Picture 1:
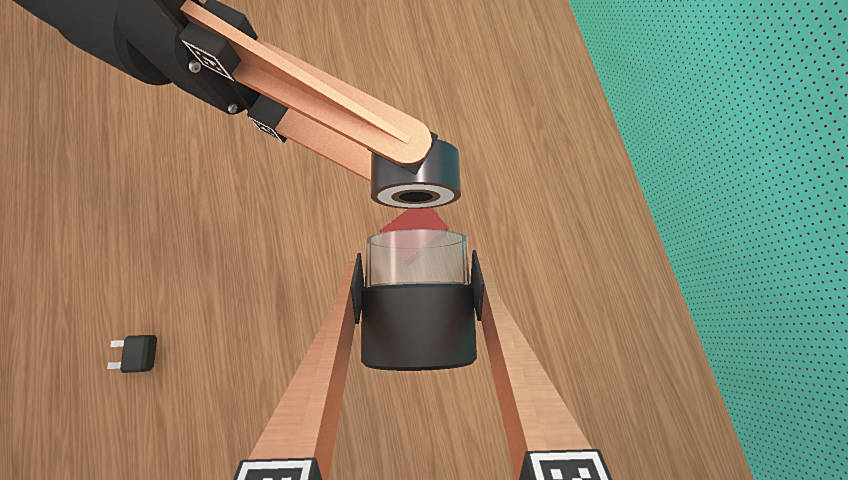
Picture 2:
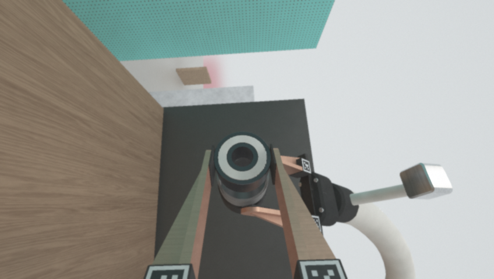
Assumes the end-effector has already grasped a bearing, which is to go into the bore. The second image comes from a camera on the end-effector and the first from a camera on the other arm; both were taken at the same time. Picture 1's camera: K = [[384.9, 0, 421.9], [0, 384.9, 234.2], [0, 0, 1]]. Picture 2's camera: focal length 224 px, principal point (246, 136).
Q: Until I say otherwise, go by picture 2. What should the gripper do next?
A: It's lined up and straight, so push it straight in.
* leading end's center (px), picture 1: (415, 197)
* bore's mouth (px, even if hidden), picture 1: (416, 240)
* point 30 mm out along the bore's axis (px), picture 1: (415, 174)
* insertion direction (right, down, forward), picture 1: [0.02, 0.98, -0.20]
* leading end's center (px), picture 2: (242, 166)
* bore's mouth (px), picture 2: (243, 174)
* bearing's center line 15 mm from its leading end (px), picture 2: (242, 158)
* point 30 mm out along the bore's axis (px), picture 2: (242, 161)
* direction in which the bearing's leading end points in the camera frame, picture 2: [0.00, 0.48, 0.88]
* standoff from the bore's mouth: 19.4 mm
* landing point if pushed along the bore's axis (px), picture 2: (242, 174)
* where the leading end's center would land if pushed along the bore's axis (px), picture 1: (416, 240)
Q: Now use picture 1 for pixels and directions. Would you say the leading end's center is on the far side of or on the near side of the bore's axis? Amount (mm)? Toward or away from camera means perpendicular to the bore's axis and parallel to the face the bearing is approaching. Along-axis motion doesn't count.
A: far side, 0.1 mm
